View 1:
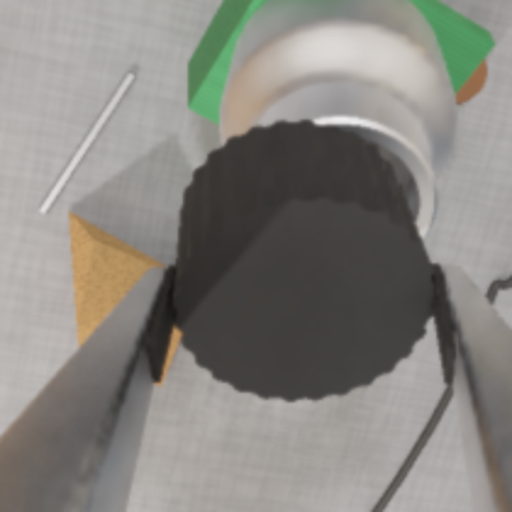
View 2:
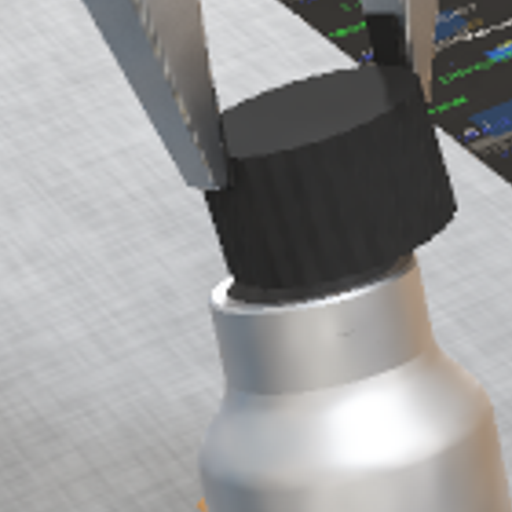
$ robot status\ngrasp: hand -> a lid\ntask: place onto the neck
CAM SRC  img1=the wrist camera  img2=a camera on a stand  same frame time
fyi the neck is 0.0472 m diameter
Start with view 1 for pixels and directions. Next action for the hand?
Swing the lid's rear end 7 deg left, pivoting on its leading end. Shift the lid 11 mm right and 1 mm toward the camera. Then slide it straight on.
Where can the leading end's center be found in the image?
(292, 218)
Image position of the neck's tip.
(338, 205)
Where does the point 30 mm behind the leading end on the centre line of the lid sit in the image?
(305, 305)
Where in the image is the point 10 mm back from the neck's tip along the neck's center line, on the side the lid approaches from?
(339, 230)
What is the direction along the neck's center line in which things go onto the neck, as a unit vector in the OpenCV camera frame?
[0.07, -0.48, 0.87]
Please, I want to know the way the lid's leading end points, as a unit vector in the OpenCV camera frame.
[-0.06, -0.47, 0.88]
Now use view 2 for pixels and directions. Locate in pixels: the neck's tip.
(312, 274)
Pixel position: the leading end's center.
(343, 237)
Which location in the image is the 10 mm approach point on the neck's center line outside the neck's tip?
(303, 231)
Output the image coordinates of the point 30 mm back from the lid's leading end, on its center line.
(305, 114)
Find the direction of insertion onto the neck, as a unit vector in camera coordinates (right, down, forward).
[0.18, 0.96, 0.19]
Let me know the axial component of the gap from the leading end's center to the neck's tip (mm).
5 mm
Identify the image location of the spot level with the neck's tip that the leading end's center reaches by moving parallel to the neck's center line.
(347, 259)
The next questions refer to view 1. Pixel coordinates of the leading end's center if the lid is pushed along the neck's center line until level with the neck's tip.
(293, 206)
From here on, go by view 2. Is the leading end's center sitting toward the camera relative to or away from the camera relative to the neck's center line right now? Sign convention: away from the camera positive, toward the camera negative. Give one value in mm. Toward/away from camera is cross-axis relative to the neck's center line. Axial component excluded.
7
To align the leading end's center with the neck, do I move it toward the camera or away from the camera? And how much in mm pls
Toward, 7 mm
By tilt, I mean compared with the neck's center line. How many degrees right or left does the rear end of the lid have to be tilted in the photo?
5° right.
